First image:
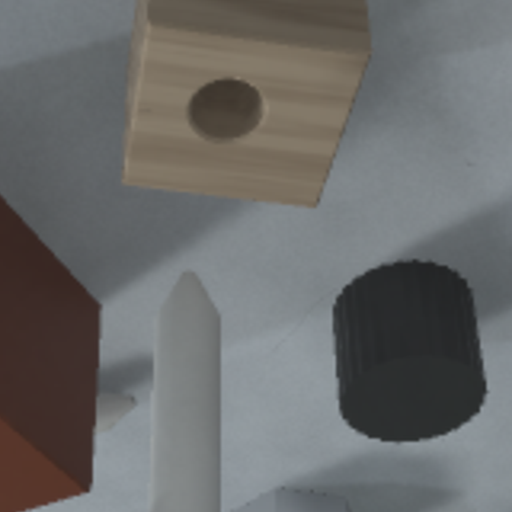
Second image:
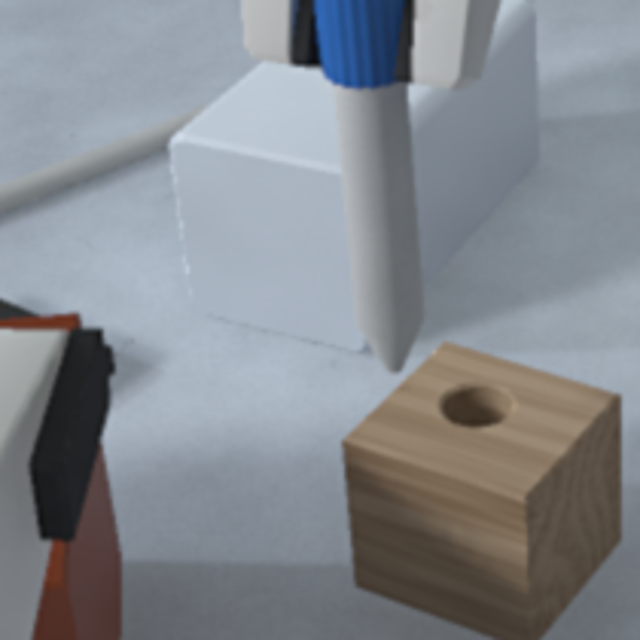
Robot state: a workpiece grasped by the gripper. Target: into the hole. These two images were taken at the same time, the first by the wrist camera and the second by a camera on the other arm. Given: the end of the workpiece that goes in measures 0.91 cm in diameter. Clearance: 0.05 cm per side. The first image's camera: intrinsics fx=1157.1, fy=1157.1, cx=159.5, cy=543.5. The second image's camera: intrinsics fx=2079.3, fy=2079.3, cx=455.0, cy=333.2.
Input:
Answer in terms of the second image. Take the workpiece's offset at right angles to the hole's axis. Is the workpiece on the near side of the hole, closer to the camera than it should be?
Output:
Yes

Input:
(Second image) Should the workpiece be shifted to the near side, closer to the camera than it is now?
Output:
No

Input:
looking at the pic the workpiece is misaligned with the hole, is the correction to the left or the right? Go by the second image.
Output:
to the right
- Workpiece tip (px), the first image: (188, 276)
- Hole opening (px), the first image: (227, 112)
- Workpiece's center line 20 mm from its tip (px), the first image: (186, 389)
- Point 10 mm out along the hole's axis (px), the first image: (228, 164)
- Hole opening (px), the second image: (477, 404)
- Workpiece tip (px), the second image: (394, 368)
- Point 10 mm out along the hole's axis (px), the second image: (474, 346)
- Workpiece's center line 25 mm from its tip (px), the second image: (380, 206)
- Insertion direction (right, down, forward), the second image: [0.04, 0.83, 0.56]
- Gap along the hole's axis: 15 mm
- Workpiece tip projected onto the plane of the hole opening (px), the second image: (401, 460)
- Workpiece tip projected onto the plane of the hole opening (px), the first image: (189, 198)
